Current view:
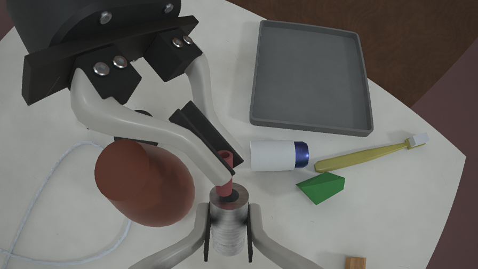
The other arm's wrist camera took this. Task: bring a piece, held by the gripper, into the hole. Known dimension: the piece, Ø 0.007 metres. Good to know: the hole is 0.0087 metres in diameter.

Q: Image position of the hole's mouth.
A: (229, 195)
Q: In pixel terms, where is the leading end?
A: (223, 190)
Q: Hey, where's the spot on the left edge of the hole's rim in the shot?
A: (219, 195)
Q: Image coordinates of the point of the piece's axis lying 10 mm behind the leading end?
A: (223, 172)
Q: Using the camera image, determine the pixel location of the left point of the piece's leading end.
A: (215, 190)
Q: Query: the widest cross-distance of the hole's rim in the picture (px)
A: 20
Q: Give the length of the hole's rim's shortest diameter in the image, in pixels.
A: 14
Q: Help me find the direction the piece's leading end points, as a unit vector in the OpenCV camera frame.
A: [-0.03, 0.87, 0.50]
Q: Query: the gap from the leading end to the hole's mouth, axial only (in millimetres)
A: 2
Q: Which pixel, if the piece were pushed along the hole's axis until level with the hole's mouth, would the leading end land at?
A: (223, 194)
